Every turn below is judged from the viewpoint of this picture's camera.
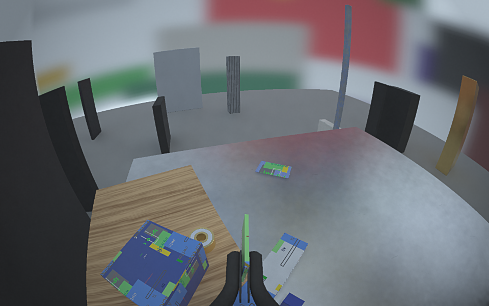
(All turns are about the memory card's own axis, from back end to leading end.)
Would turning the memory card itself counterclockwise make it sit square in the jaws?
yes

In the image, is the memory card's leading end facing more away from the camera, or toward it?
away

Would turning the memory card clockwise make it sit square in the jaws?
no
